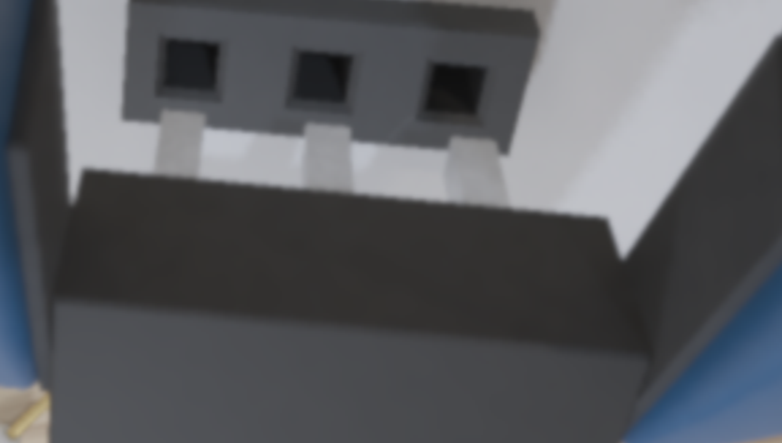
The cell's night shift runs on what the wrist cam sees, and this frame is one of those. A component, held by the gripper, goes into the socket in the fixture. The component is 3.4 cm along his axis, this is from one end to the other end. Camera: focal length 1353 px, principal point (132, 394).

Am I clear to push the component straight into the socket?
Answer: Yes. It's lined up and straight, so slide it straight in.
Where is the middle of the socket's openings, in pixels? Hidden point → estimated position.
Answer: (323, 80)
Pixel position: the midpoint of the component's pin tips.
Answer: (325, 144)
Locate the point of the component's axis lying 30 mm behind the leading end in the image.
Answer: (333, 366)
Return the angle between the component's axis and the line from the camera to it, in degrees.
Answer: 29°
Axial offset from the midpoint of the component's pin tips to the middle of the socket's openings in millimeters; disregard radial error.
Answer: 11.8 mm
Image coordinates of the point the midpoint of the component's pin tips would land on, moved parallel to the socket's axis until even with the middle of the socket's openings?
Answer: (322, 80)
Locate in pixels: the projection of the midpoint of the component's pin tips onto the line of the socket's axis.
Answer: (325, 145)
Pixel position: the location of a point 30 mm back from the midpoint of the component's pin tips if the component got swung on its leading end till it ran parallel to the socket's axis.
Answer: (333, 366)
